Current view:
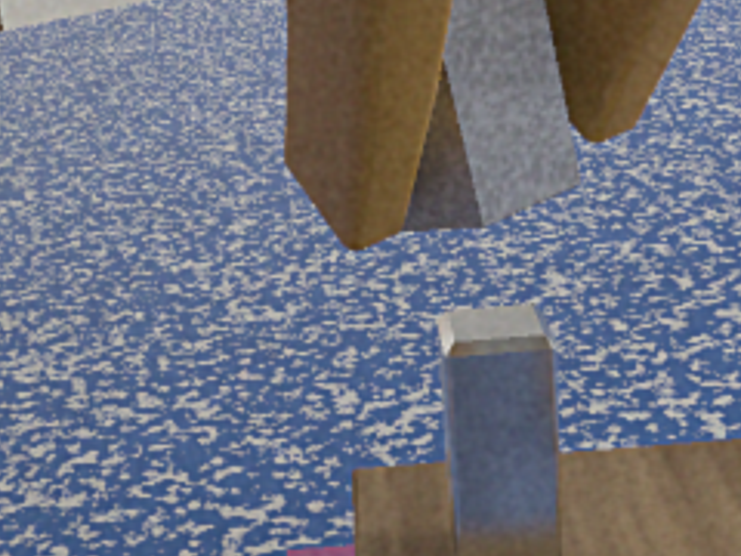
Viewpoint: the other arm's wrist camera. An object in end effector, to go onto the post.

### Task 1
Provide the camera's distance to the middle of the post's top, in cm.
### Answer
16.3 cm
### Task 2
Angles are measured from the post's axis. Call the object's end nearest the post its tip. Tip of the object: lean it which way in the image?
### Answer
Left
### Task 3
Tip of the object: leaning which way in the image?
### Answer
Right
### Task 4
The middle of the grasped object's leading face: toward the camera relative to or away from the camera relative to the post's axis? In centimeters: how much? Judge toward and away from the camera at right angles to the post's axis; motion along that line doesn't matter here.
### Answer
away, 0.87 cm
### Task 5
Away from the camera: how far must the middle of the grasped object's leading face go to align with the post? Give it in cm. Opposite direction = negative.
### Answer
-0.87
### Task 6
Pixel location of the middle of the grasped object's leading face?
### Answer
(477, 192)
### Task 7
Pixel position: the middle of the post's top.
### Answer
(494, 322)
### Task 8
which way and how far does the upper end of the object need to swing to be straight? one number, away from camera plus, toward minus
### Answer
+2°
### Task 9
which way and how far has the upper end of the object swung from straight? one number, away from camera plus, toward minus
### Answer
-2°
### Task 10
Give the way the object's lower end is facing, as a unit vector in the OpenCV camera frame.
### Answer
[0.28, 0.88, 0.39]
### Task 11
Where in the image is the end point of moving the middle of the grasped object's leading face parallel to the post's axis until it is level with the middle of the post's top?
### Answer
(482, 296)
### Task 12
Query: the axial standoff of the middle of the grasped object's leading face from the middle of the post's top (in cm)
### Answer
1.32 cm
